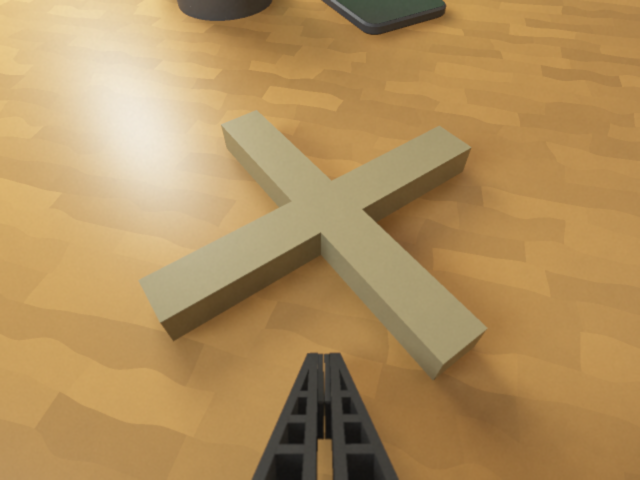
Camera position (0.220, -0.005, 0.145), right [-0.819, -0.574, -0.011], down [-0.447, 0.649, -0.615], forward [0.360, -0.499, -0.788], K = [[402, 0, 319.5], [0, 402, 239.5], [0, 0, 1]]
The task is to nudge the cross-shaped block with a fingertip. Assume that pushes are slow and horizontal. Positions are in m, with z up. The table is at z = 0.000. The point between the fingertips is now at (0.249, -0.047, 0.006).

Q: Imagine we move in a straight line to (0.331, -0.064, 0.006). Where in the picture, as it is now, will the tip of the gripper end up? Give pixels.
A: (193, 234)

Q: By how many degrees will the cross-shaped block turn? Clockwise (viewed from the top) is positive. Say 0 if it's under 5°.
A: 27
